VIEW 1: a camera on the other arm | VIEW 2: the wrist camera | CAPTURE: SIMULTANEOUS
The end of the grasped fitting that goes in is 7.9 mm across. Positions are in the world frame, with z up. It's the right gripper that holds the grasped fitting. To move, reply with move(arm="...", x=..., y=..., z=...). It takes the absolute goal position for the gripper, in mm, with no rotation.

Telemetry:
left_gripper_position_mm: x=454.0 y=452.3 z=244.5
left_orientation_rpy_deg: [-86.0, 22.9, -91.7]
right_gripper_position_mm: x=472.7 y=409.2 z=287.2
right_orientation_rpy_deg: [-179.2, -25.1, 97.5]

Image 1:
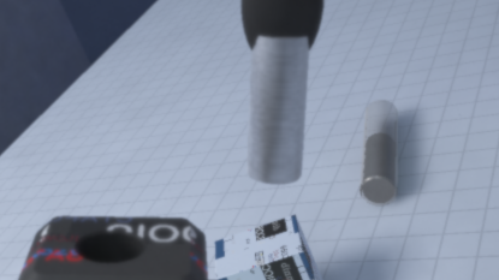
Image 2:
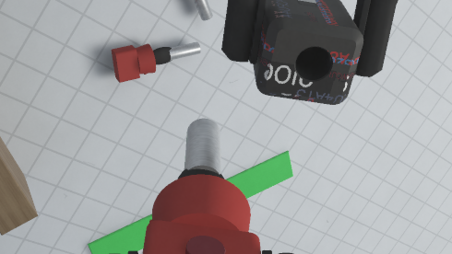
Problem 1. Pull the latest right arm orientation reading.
[-179.2, -25.1, 97.5]
